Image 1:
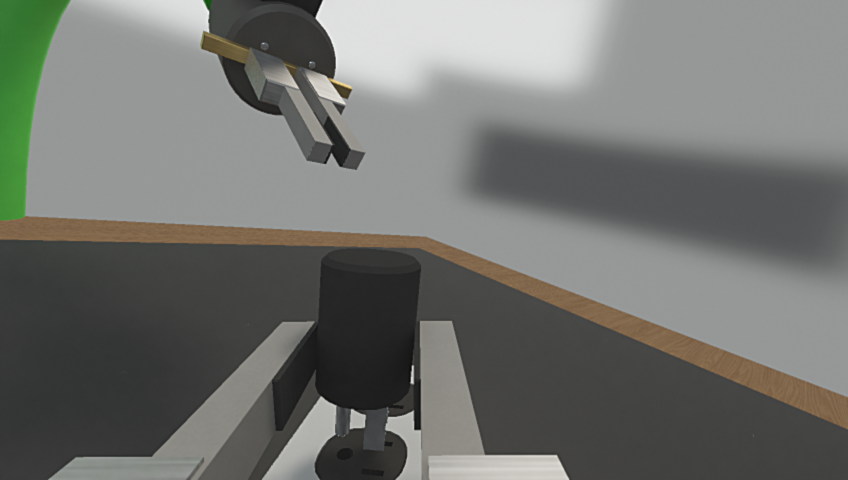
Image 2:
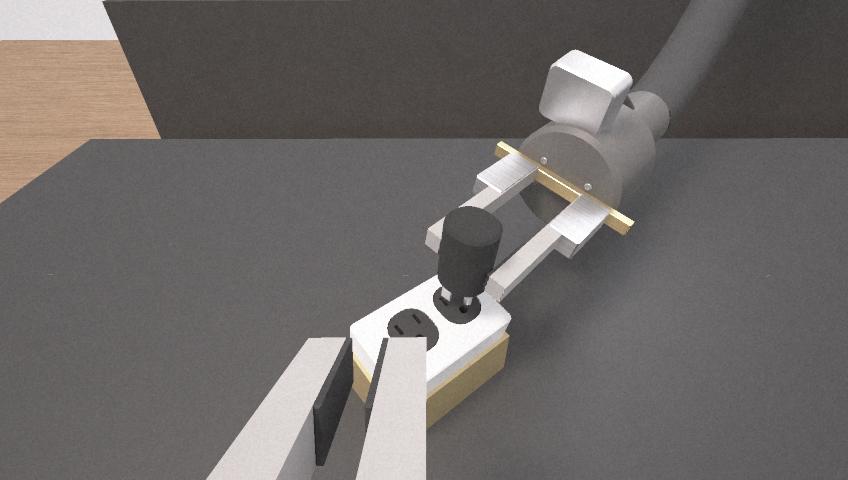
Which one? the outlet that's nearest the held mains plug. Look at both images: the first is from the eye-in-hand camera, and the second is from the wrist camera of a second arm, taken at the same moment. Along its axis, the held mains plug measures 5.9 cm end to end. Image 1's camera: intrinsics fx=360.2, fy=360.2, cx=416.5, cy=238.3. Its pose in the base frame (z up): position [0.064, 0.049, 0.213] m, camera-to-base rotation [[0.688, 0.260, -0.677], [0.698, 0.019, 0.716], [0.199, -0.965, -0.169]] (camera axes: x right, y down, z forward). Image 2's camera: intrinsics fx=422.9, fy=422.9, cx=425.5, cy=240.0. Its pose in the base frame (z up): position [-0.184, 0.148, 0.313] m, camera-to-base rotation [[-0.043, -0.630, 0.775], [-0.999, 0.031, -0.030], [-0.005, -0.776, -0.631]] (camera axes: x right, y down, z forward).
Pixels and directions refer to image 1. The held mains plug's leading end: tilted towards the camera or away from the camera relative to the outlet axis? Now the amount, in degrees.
1.3° away
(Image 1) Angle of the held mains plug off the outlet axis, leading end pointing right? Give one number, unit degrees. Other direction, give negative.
-5.1
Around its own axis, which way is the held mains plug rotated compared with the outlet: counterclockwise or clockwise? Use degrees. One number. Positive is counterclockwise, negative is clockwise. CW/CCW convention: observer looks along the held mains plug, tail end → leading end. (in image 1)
+8.1
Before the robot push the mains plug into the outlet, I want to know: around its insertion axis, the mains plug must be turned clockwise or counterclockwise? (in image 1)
Clockwise
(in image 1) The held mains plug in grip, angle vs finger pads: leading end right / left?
Left
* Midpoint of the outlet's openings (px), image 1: (362, 455)
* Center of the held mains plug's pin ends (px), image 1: (360, 433)
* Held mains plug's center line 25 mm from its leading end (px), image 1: (365, 361)
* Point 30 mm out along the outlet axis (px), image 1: (359, 369)
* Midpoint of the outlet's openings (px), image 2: (457, 302)
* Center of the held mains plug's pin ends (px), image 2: (459, 296)
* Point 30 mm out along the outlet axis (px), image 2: (466, 272)
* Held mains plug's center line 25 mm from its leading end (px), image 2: (464, 268)
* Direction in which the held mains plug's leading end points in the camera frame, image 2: [-0.06, 0.71, 0.70]
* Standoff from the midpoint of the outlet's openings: 7 mm
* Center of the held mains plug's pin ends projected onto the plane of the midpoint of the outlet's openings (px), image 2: (457, 303)
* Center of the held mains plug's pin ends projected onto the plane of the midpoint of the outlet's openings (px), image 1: (360, 454)
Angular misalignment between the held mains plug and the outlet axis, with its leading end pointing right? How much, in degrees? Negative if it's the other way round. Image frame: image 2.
+4.5
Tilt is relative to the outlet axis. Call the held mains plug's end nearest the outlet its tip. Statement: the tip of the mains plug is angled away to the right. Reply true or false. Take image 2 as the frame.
true
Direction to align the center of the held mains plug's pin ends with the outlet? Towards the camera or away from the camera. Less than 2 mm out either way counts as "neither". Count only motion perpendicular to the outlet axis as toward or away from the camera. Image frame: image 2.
neither
